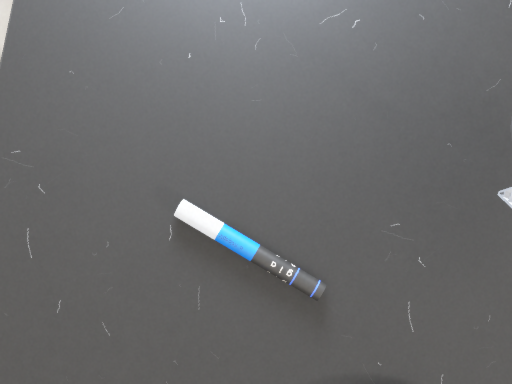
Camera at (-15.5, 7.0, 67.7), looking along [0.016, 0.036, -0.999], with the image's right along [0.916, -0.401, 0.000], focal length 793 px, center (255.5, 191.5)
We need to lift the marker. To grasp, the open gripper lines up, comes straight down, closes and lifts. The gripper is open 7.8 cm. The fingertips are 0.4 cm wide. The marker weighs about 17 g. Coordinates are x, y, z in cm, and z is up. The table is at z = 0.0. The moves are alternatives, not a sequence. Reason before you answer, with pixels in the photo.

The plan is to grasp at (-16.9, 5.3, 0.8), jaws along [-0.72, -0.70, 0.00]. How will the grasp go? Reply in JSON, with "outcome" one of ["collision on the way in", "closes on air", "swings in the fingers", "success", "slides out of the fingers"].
Open fingertips: (231, 292) and (267, 206)
Their height above the table: 0.8 cm
Way in: clear.
The fingers overlap it by 0.9 cm from their tips.
Width at the pads: 1.6 cm
Once gripped, the pads press on it about 10° from head-on.
Weight: about 17 g
Center of mass: (249, 249), 0.0 cm horizontally from the middle of where it's gripped
The pads can hold that.
Answer: {"outcome": "success"}

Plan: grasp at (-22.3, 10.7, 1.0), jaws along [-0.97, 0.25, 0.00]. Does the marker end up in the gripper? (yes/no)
Open fingertips: (118, 223) and (210, 208)
Their height above the table: 1.0 cm
Way in: clear.
The fingers overlap it by 0.6 cm from their tips.
They only catch its edge, so the first finger pushes it aside.
Answer: no

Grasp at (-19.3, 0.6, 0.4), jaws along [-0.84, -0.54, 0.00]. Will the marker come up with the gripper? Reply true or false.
Open fingertips: (219, 349) and (271, 272)
Their height above the table: 0.4 cm
Way in: a finger hits the marker at (271, 269).
Answer: false

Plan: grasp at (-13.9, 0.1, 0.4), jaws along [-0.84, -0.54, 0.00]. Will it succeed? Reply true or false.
Open fingertips: (280, 329) and (332, 252)
Their height above the table: 0.4 cm
Way in: clear.
The fingers overlap it by 1.2 cm from their tips.
Width at the pads: 1.5 cm
Once gripped, the pads press on it head-on.
Weight: about 17 g
Center of mass: (249, 249), 5.9 cm horizontally from the middle of where it's gripped
The pads can hold that.
Answer: true
